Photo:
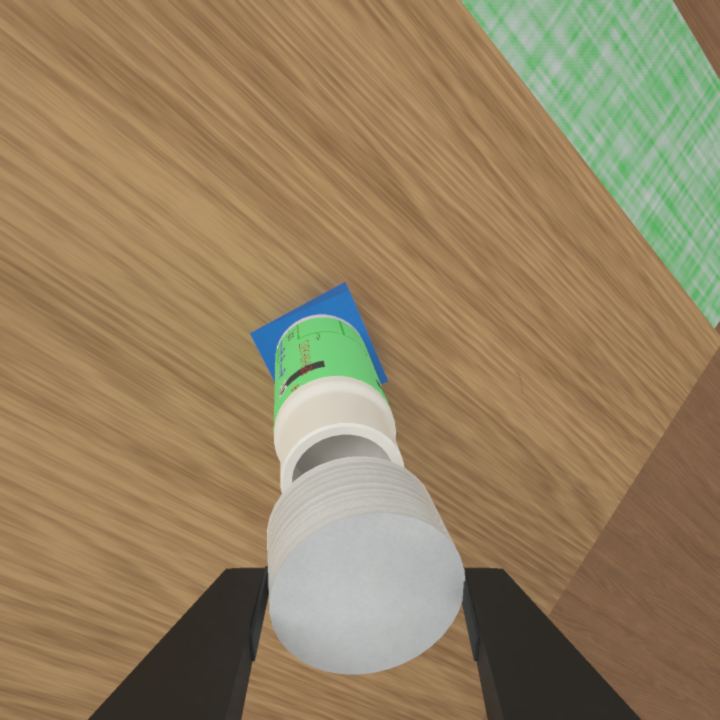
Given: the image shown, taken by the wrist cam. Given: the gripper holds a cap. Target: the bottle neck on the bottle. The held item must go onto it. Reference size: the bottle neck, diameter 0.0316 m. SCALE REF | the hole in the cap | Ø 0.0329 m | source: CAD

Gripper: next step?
Tilt the cap's rear end 2° left, pivoting on its leading end. Then slide it straight on.
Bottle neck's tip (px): x=343, y=480
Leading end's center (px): x=352, y=530
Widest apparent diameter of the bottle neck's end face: 121 px
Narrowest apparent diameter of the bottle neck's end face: 103 px
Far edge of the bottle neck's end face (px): x=352, y=530
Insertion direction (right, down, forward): [-0.13, -0.35, 0.93]
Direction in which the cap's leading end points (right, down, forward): [-0.17, -0.35, 0.92]
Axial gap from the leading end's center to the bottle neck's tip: 20 mm
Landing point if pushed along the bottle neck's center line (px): x=343, y=481
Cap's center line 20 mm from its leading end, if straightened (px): x=364, y=595
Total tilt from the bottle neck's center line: 2°
